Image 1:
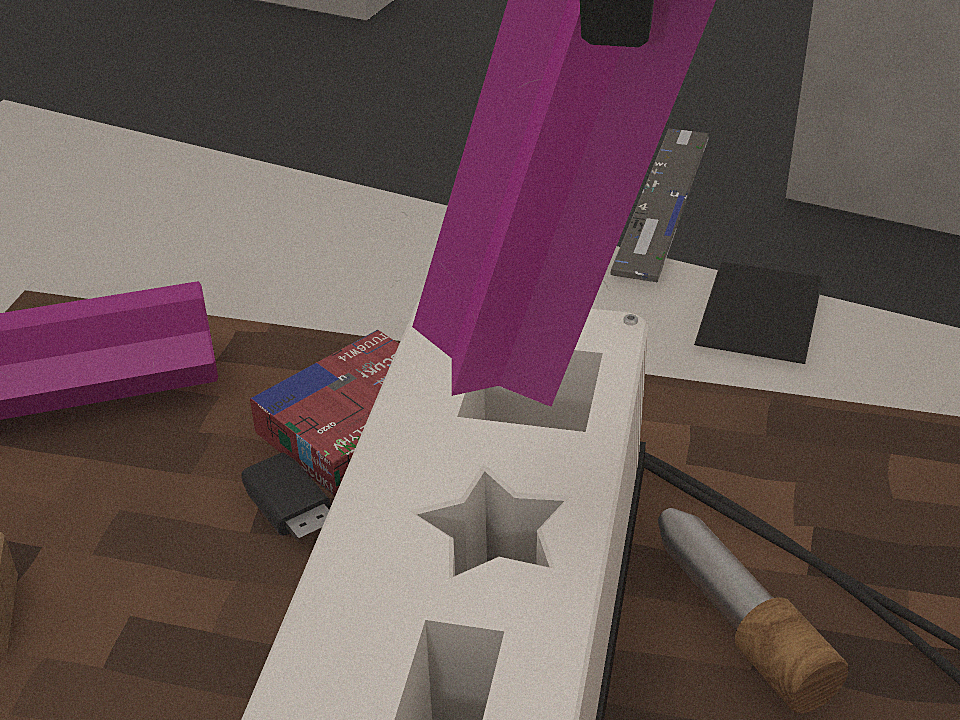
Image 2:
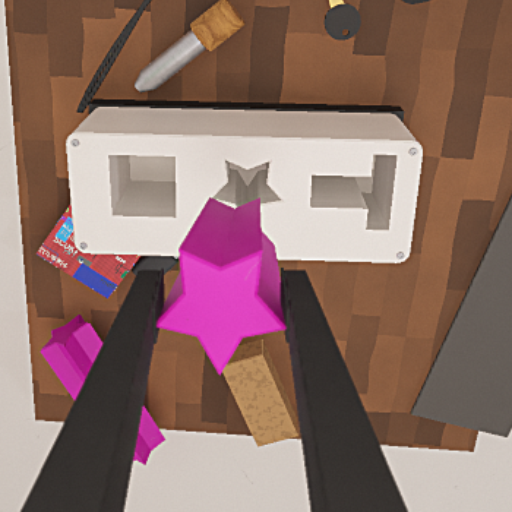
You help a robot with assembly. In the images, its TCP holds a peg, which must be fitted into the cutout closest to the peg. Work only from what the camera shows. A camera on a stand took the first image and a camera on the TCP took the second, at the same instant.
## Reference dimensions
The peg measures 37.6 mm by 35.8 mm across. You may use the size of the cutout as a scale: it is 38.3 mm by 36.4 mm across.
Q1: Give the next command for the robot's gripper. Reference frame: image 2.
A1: Tilt the peg's back end 16 degrees farther from the camera, pivoting on its tip. Move the peg 5 mm right and 1 mm closer to the camera. Then push it straight in.
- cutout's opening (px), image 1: (493, 522)
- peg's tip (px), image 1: (492, 356)
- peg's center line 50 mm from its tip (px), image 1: (554, 179)
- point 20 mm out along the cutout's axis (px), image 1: (492, 463)
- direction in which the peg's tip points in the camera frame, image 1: [-0.25, 0.73, 0.63]
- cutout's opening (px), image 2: (246, 189)
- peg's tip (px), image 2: (234, 231)
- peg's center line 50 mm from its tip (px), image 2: (229, 255)
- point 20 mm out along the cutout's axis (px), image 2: (246, 204)
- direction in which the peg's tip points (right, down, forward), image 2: [0.04, -0.07, 1.00]
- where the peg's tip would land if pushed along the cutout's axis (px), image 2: (237, 190)
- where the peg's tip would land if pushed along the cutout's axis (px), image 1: (495, 508)
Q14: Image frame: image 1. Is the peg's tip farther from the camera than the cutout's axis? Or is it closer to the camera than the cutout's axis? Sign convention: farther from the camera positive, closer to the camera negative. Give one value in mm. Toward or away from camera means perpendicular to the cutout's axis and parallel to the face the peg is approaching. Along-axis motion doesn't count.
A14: 5
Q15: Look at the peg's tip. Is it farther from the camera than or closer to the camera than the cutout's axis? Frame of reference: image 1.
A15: farther
